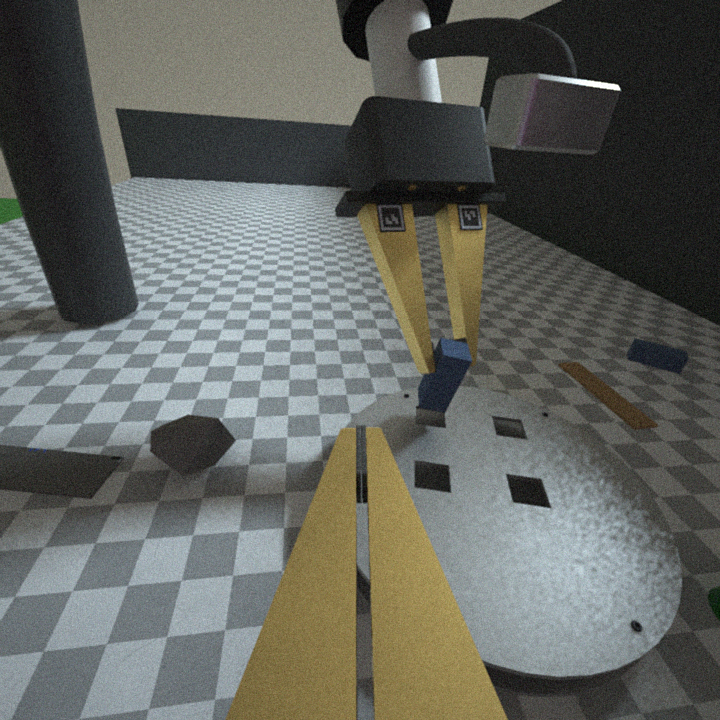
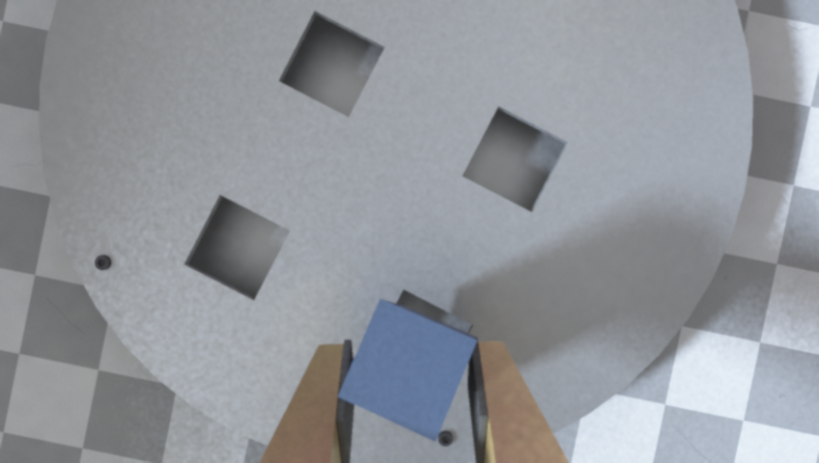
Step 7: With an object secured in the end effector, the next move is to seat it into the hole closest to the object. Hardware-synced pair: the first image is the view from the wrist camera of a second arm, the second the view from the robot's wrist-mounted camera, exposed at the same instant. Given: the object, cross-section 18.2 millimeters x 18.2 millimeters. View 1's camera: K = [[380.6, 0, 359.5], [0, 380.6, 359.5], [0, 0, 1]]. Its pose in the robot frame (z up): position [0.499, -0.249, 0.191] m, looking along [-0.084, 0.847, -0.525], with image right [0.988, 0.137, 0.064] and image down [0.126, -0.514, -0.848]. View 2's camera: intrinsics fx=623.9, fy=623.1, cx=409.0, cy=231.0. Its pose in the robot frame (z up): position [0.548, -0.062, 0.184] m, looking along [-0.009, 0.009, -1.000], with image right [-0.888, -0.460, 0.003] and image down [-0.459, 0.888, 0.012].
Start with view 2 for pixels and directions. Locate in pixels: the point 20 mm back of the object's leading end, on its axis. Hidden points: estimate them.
(420, 361)
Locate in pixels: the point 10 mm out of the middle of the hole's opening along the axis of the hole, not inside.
(421, 349)
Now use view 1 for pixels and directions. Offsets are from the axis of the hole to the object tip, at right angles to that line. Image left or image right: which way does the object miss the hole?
Image left
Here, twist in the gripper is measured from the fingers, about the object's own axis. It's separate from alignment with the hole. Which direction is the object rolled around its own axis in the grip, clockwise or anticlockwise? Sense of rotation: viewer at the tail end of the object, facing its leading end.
Clockwise
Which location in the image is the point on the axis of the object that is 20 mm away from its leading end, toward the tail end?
(441, 379)
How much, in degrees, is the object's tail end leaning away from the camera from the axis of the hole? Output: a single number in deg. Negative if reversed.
-4
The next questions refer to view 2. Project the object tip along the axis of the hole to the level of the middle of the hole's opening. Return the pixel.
(425, 346)
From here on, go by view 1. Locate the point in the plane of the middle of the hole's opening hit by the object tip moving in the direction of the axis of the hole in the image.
(427, 415)
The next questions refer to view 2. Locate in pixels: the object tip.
(427, 356)
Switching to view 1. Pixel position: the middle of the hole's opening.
(430, 416)
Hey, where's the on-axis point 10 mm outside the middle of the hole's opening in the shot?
(432, 405)
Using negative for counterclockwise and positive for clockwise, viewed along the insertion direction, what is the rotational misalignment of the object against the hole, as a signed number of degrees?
-5°
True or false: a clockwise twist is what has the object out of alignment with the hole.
False
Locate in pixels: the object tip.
(431, 400)
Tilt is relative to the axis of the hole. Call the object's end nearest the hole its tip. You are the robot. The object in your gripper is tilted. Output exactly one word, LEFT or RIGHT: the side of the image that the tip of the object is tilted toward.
LEFT
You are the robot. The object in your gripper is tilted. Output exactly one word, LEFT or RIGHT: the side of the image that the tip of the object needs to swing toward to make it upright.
RIGHT
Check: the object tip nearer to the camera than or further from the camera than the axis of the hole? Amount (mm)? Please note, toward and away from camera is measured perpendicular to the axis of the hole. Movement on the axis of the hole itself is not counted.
0.0 mm
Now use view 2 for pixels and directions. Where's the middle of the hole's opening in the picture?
(420, 342)
